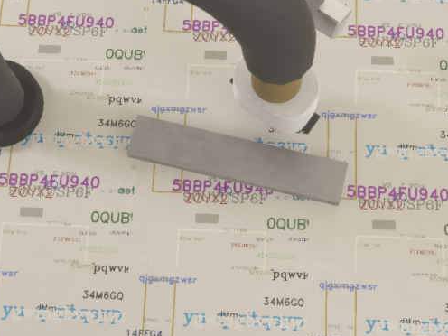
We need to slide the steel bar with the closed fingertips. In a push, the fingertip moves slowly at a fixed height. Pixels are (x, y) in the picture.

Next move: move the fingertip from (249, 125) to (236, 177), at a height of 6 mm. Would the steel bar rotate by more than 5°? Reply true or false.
true
